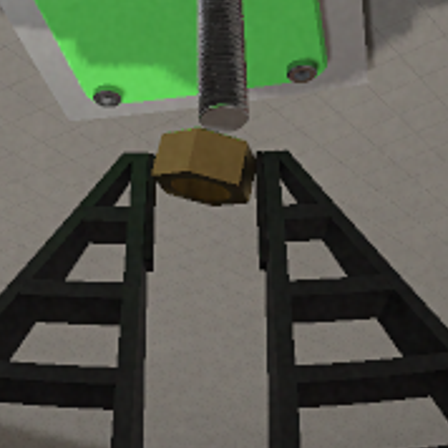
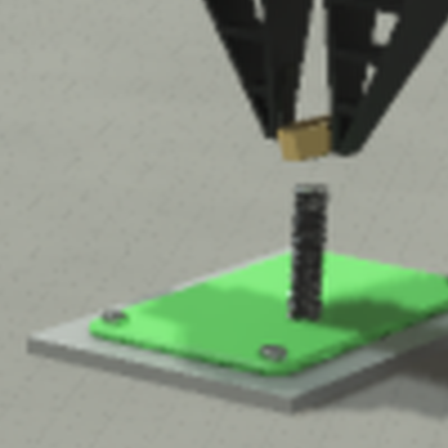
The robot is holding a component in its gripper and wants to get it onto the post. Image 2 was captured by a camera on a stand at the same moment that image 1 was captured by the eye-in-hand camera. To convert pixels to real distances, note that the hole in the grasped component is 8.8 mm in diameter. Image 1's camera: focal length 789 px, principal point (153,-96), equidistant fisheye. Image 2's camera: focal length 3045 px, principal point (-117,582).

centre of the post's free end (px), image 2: (311,186)
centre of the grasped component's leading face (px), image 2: (316,152)
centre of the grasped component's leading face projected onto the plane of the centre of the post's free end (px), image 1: (209,109)
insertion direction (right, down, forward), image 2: [-0.01, 0.94, 0.35]
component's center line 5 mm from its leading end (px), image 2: (311,130)
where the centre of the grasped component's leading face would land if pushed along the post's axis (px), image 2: (314,182)
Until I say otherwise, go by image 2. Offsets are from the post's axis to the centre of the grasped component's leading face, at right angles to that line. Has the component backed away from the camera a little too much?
Yes
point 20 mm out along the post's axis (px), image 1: (226,238)
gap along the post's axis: 6.6 mm
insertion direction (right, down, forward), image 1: [0.03, -0.67, 0.75]
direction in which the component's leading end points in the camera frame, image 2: [0.25, 0.93, 0.28]
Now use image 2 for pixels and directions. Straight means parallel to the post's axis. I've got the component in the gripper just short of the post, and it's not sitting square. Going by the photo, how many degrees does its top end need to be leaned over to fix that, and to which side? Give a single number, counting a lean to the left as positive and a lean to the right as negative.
-15°
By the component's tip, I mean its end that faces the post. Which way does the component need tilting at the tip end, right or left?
Left
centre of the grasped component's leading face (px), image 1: (210,146)
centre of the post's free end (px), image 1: (223,120)
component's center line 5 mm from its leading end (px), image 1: (203,178)
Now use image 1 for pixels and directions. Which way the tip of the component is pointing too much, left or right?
It points too much to the right.
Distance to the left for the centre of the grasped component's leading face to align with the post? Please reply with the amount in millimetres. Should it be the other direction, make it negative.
-2.1
